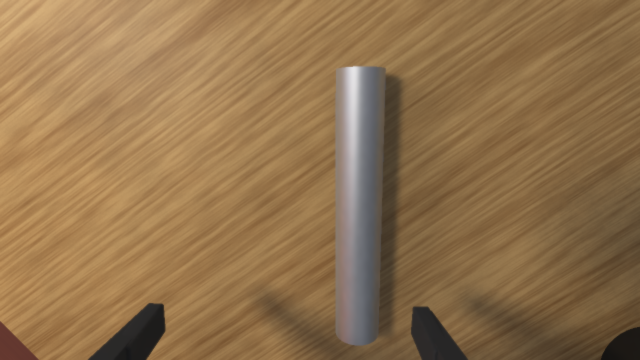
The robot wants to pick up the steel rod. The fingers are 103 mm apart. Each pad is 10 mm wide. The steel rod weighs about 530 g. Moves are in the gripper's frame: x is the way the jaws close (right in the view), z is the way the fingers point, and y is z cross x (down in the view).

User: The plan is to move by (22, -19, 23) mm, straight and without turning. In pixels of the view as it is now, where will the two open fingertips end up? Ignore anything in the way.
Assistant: (229, 251) and (447, 254)

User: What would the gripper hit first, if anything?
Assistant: Nothing

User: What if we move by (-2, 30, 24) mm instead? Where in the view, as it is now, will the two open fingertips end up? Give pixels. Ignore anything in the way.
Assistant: (185, 343) and (391, 345)

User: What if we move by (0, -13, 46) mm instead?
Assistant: (198, 246) and (391, 248)

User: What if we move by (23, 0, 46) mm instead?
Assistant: (241, 269) and (431, 272)

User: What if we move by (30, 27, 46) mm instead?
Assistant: (255, 315) and (439, 317)
